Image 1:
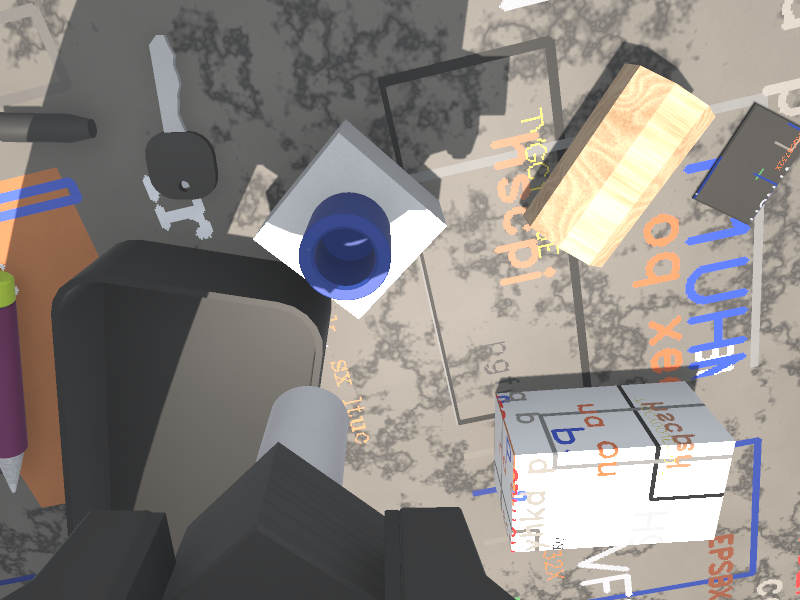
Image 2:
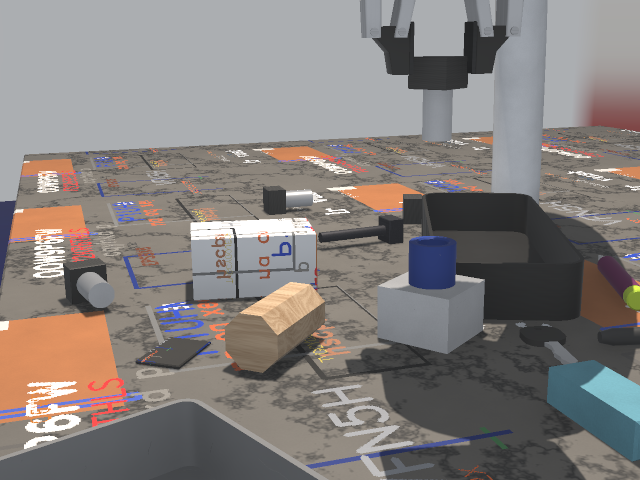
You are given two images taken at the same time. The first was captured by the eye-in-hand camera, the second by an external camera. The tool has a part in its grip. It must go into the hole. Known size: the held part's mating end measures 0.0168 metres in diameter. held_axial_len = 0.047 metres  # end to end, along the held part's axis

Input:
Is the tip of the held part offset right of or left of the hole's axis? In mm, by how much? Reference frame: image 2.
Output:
1 mm right

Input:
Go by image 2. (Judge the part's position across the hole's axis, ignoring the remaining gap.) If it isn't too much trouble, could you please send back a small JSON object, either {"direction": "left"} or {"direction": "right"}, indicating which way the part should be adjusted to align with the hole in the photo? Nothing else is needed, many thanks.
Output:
{"direction": "left"}

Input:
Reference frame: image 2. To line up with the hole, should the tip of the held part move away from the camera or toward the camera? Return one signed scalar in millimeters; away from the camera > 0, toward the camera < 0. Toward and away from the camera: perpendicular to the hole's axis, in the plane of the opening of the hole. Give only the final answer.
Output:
-16

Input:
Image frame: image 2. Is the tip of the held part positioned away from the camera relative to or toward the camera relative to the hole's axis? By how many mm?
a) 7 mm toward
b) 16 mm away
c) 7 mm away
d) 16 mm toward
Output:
b
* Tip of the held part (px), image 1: (309, 418)
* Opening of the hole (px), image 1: (344, 259)
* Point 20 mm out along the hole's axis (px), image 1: (339, 286)
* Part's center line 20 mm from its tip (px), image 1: (296, 484)
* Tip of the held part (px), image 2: (436, 139)
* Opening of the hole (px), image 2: (432, 241)
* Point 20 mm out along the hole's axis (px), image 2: (433, 207)
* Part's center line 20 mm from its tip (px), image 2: (437, 104)
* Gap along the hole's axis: 56 mm
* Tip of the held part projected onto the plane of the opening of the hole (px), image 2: (434, 234)
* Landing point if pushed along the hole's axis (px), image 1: (331, 307)

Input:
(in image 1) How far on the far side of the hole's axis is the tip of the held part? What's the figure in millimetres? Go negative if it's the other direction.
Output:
16

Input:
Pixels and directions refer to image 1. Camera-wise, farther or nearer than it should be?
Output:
Farther

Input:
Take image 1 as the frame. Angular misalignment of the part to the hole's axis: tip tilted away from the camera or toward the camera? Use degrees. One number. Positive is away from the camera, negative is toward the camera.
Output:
0

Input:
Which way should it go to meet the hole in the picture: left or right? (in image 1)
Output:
Right

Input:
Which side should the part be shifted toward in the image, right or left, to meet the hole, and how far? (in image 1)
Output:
Right, 1 mm
